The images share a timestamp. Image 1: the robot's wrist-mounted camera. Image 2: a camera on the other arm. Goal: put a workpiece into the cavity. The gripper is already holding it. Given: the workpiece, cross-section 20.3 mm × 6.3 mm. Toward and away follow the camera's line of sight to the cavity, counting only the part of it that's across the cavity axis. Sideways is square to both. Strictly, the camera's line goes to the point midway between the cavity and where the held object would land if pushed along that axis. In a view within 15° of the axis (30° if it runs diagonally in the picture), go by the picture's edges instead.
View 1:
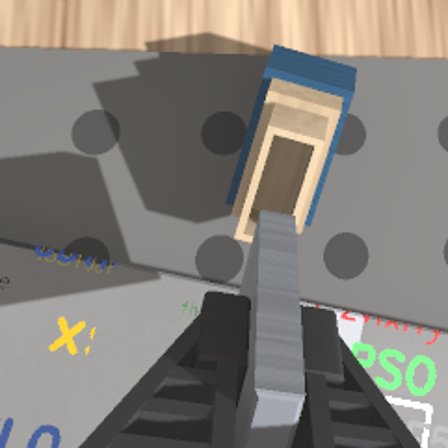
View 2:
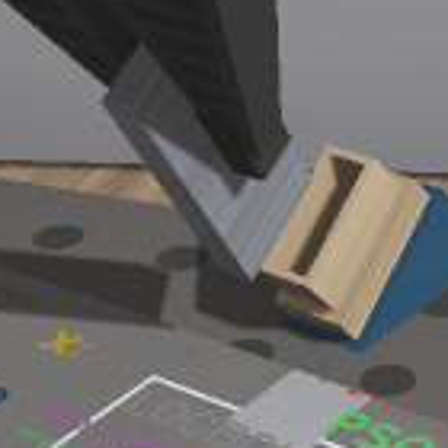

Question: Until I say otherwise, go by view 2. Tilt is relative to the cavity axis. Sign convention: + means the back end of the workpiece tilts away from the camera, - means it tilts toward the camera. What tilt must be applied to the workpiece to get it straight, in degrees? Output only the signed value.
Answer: +3
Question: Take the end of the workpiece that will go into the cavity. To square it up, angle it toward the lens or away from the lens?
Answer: Toward the lens
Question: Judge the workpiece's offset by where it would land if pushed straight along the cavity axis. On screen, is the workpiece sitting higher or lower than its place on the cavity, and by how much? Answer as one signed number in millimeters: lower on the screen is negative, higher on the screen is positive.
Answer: -7.0 mm
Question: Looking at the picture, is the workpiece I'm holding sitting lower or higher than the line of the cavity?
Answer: lower
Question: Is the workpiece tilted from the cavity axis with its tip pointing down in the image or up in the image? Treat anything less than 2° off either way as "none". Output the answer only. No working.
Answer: down
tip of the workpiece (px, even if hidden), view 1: [264, 263]
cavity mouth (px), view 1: [278, 190]
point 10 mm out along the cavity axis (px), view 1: [271, 218]
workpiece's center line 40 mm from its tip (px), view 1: [261, 408]
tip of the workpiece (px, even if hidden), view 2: [268, 225]
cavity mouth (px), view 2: [318, 214]
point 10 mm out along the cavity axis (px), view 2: [291, 188]
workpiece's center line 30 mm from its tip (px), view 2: [204, 128]
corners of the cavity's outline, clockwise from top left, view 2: [329, 153], [365, 164], [306, 277], [270, 264]
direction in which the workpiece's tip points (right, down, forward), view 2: [0.22, 0.60, 0.77]
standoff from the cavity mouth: 12.1 mm
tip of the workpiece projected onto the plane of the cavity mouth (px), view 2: [301, 255]
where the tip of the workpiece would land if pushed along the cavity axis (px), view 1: [272, 226]
